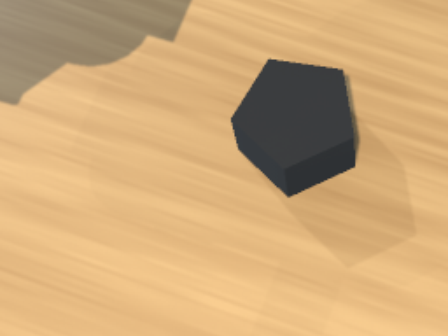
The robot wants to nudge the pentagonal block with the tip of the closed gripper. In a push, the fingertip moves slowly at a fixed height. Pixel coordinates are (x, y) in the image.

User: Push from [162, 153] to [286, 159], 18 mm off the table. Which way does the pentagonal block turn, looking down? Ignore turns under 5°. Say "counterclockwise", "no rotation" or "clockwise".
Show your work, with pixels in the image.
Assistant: In the image, it goes mostly right.
The center of mass is at [298, 126]. Projected to the push's height, it's at [297, 116].
The push's line passes below the center of mass.
Pushing right, below the center of mass, turns it counterclockwise.
Answer: counterclockwise
